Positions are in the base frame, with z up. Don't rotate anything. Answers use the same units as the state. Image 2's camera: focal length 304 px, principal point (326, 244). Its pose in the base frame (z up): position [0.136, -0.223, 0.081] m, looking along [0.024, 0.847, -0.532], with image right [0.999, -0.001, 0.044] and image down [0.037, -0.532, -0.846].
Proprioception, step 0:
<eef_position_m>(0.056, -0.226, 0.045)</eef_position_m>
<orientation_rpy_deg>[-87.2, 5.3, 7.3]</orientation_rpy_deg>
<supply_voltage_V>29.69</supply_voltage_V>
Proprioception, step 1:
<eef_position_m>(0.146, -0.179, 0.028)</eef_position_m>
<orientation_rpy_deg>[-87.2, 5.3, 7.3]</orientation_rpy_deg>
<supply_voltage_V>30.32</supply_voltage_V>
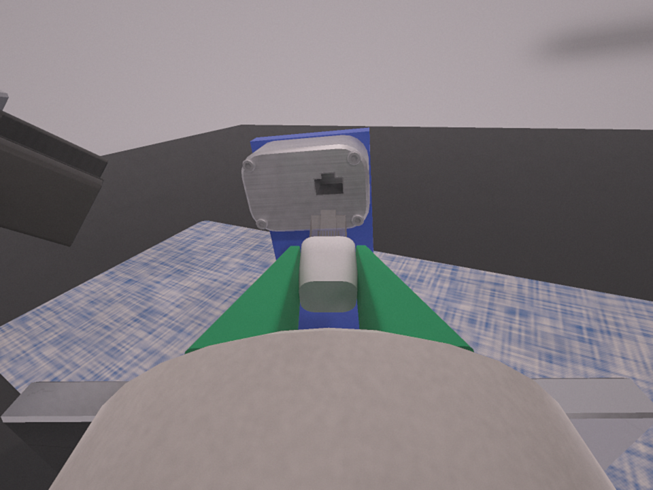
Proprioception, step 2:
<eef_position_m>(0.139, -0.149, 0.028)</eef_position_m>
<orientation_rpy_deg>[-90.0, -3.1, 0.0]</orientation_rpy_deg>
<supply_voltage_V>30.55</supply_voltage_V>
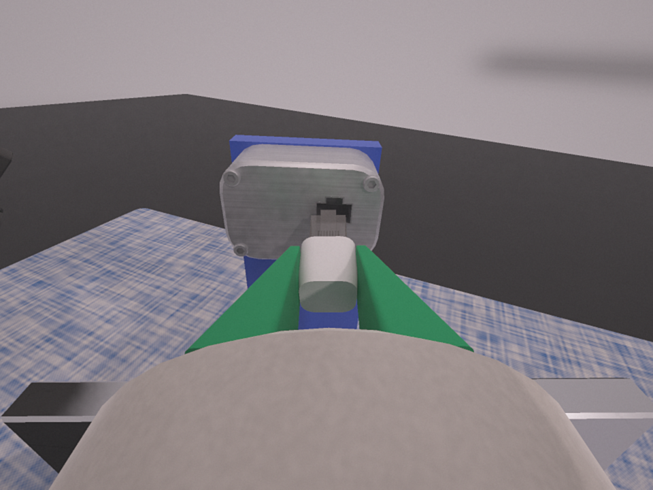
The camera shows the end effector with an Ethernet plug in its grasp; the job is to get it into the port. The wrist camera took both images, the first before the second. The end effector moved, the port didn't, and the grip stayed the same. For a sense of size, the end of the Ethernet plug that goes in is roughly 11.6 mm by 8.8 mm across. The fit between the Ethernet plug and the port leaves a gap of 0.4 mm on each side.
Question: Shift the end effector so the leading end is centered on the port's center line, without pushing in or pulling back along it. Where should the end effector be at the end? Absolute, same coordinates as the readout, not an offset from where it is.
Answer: (0.141, -0.149, 0.029)
